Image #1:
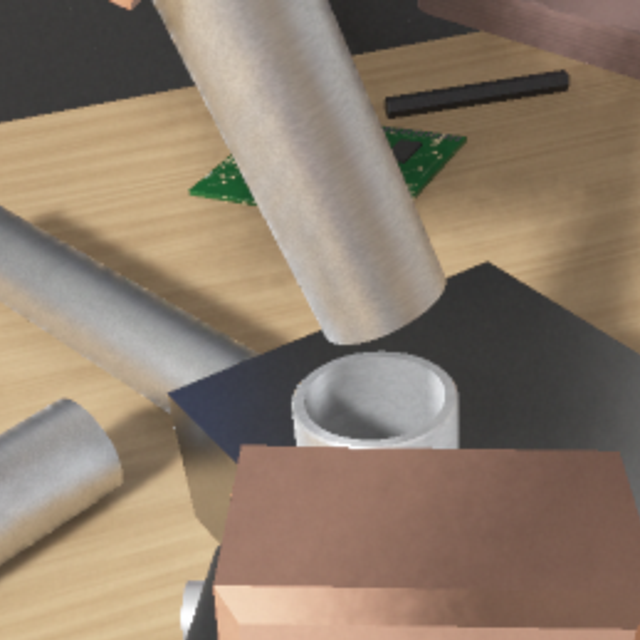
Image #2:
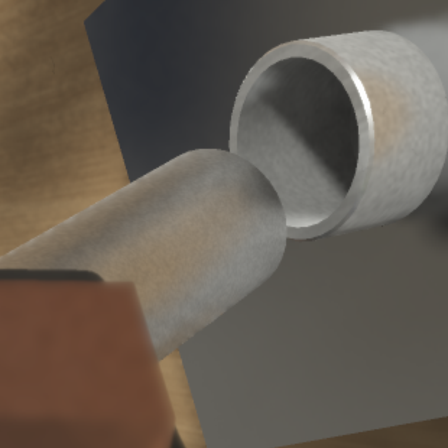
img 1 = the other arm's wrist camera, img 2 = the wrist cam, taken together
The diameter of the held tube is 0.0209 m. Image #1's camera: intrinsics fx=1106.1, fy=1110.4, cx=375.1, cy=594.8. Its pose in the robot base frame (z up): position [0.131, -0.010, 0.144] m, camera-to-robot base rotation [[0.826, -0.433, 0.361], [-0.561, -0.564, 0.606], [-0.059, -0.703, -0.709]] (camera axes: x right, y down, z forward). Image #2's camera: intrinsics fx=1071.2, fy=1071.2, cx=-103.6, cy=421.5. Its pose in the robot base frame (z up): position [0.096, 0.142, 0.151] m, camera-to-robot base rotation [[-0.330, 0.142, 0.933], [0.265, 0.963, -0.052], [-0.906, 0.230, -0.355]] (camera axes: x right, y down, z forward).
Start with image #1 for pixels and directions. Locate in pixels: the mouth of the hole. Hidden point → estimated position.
[374, 396]
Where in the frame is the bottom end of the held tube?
[384, 305]
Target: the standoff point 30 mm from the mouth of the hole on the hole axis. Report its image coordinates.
[361, 215]
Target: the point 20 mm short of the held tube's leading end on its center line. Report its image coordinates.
[329, 187]
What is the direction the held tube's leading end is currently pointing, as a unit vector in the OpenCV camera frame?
[0.41, 0.71, 0.58]
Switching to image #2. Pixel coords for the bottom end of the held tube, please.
[214, 223]
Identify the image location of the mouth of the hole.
[293, 144]
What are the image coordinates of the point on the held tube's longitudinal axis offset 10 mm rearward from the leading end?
[174, 249]
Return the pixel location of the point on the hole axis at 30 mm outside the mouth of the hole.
[106, 177]
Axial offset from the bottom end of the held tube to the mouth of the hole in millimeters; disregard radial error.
10 mm
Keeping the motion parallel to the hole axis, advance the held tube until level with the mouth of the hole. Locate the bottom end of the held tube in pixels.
[272, 211]
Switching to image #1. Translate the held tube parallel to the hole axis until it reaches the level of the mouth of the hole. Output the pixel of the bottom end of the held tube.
[387, 360]
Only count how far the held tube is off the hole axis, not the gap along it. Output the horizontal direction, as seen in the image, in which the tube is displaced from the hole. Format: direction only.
right
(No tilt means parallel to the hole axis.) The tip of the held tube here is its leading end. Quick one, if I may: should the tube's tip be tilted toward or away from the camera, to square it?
Away
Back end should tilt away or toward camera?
toward
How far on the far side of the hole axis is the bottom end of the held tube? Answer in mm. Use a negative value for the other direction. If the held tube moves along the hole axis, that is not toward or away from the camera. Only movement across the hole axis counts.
10
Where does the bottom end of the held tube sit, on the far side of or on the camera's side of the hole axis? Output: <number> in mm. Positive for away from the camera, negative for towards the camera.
10
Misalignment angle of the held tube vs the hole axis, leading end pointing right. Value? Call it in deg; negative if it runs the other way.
21
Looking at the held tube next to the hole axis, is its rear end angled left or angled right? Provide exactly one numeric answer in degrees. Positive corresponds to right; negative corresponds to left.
-21
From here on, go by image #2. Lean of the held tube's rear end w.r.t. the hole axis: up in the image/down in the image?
Down
